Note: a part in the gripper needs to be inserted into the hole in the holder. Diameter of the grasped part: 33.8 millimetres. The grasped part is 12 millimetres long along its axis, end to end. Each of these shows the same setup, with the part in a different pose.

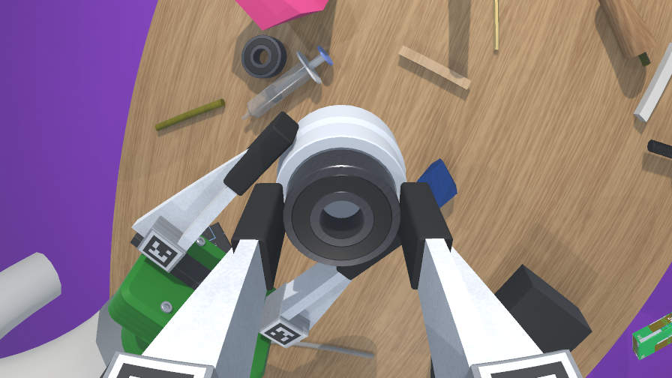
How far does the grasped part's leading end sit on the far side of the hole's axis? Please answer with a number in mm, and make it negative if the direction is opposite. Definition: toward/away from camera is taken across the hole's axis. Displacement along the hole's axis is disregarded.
0

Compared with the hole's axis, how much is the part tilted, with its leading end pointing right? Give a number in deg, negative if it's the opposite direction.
-0.2

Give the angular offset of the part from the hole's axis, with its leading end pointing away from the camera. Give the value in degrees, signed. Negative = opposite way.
0.4

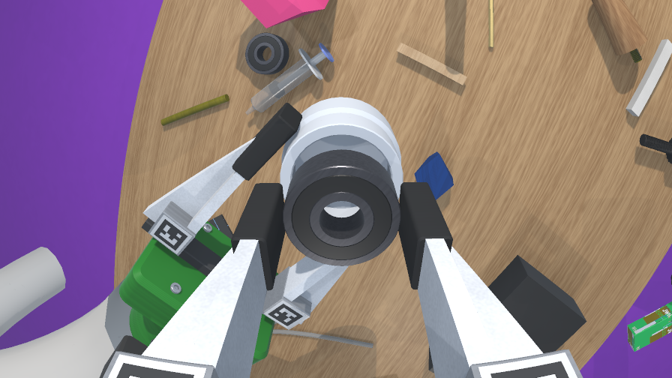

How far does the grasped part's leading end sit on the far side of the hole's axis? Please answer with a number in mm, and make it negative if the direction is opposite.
0

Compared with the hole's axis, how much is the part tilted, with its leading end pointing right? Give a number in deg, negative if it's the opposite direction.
0.0

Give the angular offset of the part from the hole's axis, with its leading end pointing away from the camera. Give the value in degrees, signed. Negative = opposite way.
0.0

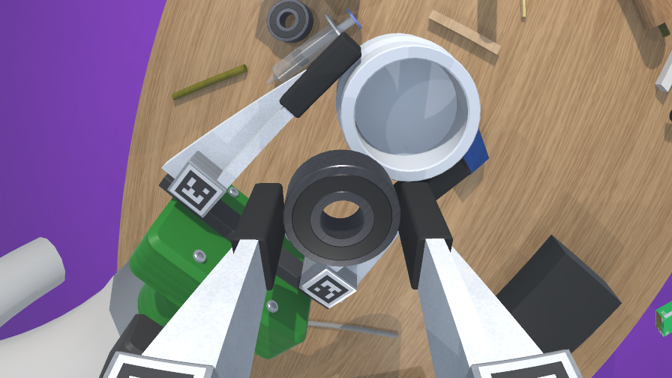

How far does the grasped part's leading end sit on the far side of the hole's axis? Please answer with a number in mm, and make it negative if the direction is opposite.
20

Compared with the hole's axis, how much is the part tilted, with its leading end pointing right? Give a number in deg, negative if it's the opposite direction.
-2.6

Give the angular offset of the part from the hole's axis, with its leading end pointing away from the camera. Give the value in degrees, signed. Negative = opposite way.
0.5

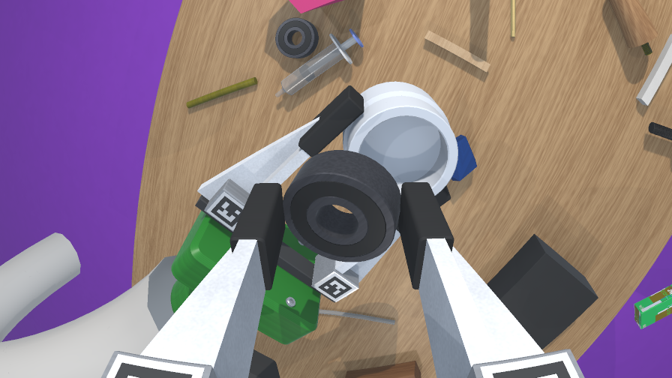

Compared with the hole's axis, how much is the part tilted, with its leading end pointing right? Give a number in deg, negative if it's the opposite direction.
16.8

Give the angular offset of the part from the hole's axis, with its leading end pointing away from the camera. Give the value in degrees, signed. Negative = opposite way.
-3.7

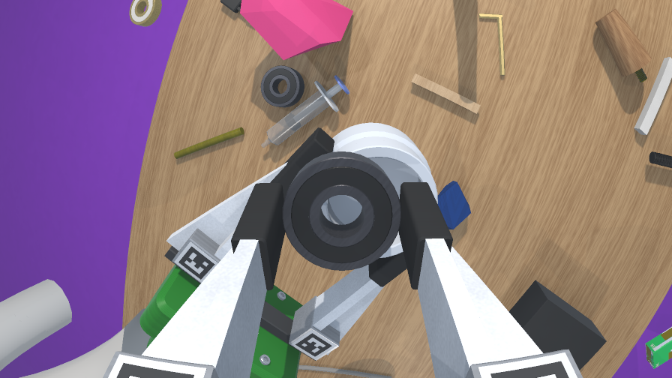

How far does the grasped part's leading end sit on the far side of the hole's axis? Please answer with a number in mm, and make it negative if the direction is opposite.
-6

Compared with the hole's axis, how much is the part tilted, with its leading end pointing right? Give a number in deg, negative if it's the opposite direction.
-1.0

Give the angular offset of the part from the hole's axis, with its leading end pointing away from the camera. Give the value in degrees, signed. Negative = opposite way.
8.0

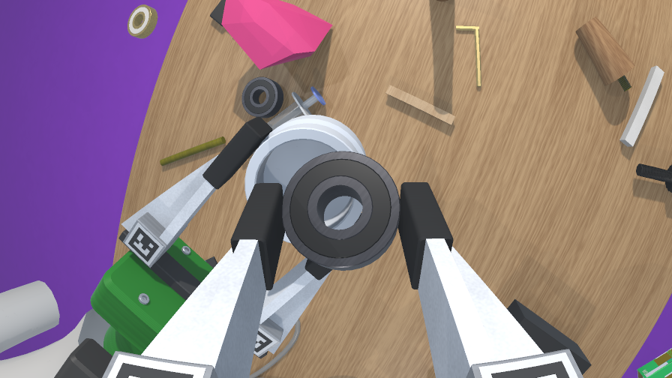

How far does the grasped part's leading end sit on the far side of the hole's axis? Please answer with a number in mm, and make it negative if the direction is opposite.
1

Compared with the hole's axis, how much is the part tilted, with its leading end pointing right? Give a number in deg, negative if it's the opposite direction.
12.7

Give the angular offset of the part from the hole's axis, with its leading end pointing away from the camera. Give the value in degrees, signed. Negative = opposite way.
31.5

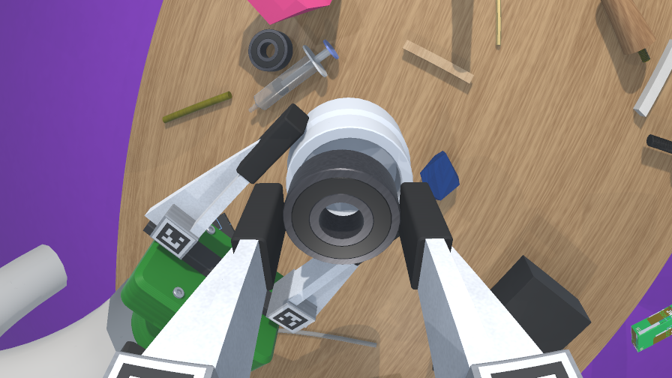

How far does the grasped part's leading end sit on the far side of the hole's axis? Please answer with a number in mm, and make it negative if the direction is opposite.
0

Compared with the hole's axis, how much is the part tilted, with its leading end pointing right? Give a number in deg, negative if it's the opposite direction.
2.1

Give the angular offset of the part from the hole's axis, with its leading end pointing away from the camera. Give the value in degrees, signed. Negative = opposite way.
-2.5

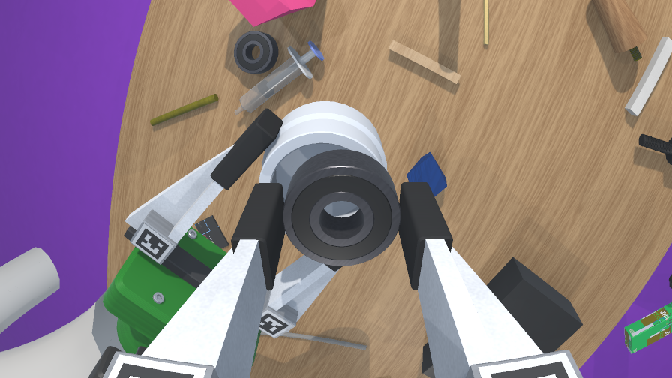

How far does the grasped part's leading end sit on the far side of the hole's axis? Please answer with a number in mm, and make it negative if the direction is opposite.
0

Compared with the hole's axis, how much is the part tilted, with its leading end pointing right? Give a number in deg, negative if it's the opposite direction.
0.4

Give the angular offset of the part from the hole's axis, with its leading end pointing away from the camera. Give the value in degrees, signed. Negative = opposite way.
0.8
